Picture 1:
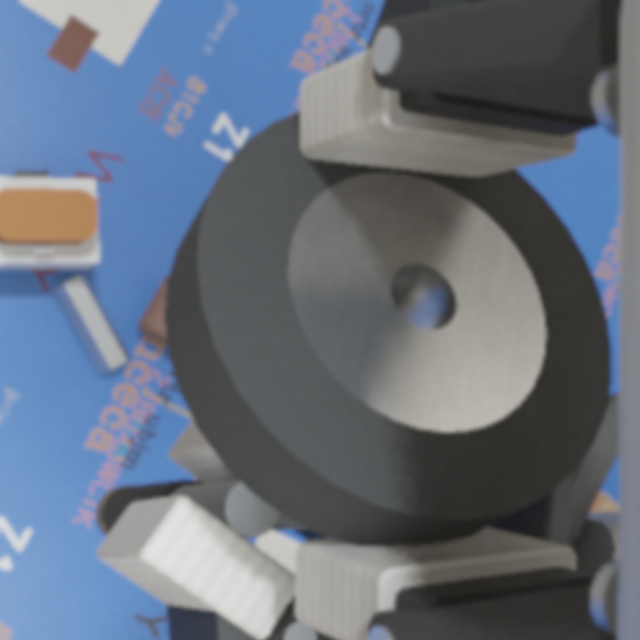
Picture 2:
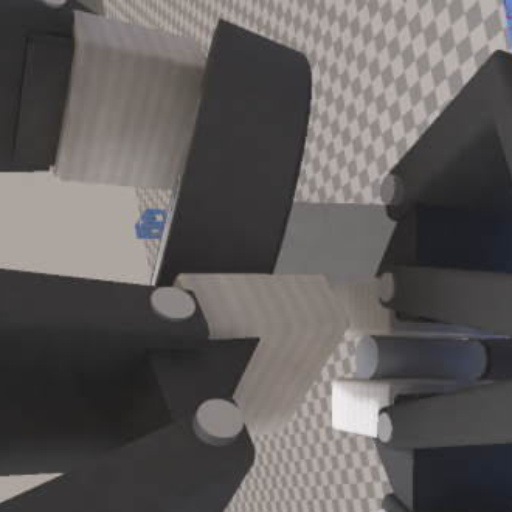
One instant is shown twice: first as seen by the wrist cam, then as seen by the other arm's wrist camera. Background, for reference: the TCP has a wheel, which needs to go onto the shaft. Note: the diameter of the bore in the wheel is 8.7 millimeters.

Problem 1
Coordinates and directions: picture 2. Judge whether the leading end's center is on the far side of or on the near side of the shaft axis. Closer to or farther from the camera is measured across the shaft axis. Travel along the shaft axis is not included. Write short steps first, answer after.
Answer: Picture 2: leading end at (258, 223), shaft at (366, 356)
Picture 1: leading end at (375, 343), shaft at (253, 508)
Let g be the gap along the axis, d the offset away from picture 2's camera, and s the offset downward in picture 2
s ≈ -20.8 mm
In picture 2 it looks 18.4 mm out along the axis: 0.86 g + 0.51 d + 0.05 s = 18.4
In picture 1 it looks 15.5 mm out along the axis: 0.38 g - 0.67 d - 0.63 s = 15.5
Solving: g = 18.5 mm, d = 6.9 mm
Answer: far side

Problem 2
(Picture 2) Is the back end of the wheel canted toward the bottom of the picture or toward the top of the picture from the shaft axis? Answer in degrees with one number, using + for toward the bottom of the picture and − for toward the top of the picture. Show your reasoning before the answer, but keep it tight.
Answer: Leading end at (258, 223)
10 mm back along its center line: (195, 204)
If it were straight, that would be at (197, 214)
The difference has a component of 11.4 px toward the top of the picture
At about 6.47 px/mm, that's 11.4 / 6.47 = 1.8 mm
Its back end leans asin(1.8 / 10) = 10° that way, so its leading end points toward the bottom of the picture
Answer: -10

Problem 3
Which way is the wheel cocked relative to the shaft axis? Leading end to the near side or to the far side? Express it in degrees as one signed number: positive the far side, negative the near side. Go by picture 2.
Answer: -13
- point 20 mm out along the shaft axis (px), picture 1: (319, 505)
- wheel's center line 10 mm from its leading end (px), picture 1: (411, 308)
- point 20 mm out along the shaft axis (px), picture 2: (257, 353)
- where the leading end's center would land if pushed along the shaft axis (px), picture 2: (355, 238)
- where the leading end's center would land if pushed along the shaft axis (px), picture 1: (312, 362)
